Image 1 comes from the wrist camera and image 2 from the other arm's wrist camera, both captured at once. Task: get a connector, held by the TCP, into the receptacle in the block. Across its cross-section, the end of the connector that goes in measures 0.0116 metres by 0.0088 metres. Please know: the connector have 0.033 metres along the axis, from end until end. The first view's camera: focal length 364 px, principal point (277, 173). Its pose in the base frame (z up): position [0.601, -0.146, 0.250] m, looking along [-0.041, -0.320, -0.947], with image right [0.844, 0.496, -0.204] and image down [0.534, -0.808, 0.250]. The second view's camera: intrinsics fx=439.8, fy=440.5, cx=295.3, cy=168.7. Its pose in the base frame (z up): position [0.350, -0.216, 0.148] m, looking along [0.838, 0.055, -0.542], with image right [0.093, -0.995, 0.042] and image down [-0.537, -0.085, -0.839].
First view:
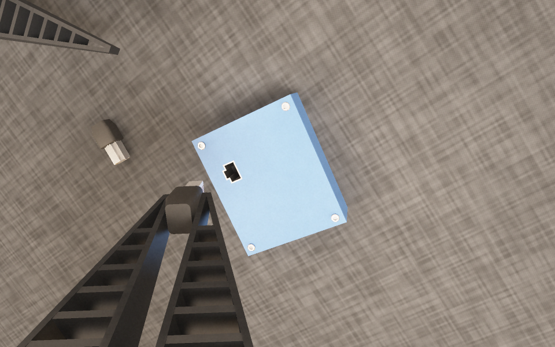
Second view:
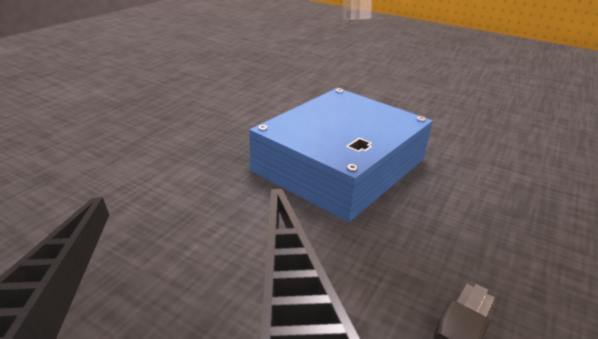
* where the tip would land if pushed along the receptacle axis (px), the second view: (342, 142)

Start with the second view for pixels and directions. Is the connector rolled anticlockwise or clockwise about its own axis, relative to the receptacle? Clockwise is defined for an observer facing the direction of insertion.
clockwise

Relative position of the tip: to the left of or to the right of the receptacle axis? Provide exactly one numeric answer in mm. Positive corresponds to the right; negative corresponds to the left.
-9.0

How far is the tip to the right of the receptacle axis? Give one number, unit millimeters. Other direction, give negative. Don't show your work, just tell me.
-9.0
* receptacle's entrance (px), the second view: (359, 144)
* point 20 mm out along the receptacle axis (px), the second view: (363, 111)
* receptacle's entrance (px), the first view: (232, 172)

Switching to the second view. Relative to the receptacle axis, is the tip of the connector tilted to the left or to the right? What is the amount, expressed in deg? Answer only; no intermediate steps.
right, 6°

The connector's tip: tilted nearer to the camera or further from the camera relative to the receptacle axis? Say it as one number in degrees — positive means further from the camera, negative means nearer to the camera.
-10

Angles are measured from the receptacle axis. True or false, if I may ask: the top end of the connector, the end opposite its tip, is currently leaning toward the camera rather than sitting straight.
False
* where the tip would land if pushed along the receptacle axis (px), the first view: (239, 161)
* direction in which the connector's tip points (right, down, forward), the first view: [0.01, -0.27, 0.96]
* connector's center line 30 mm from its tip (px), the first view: (180, 216)
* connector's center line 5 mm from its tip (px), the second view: (357, 8)
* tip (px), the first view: (197, 192)
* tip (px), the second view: (357, 19)
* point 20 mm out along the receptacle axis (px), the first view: (222, 180)

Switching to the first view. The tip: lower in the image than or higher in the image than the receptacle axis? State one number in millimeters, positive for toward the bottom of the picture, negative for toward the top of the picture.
-7.3

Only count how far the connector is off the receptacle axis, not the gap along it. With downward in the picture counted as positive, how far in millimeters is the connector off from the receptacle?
-7.3 mm

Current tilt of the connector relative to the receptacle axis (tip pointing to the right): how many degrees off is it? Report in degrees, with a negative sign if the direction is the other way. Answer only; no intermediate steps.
-11
